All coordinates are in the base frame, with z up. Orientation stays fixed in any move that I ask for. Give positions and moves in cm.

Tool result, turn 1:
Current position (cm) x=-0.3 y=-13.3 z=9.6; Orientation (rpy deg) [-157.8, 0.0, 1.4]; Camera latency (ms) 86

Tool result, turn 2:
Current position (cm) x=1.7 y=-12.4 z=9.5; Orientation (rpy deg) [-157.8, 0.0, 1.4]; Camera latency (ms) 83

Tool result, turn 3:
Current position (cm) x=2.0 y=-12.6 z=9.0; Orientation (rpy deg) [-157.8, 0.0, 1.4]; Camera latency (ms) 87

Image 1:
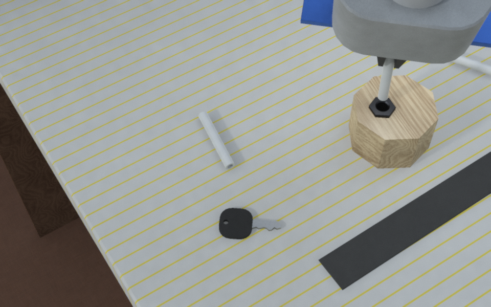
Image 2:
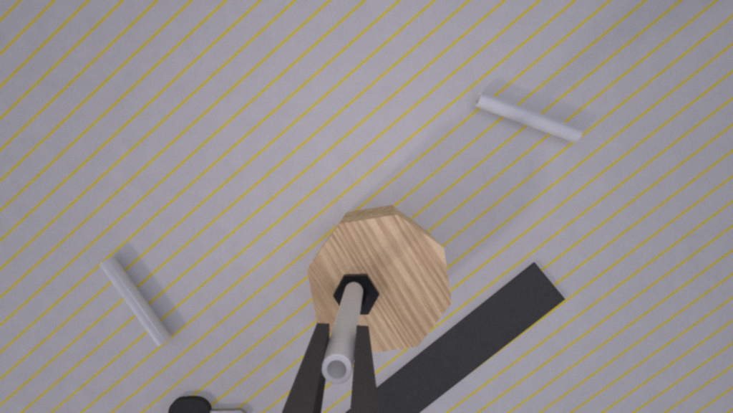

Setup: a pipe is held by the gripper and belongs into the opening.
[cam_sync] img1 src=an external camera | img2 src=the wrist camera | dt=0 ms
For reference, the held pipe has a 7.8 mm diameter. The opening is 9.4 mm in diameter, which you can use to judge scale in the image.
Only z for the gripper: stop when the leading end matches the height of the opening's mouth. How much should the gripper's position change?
x=0.0 y=0.0 z=-0.6
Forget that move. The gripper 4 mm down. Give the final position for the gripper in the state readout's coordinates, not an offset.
x=2.0 y=-12.6 z=8.6
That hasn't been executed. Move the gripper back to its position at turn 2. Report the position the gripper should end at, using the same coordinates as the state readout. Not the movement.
x=1.7 y=-12.4 z=9.5
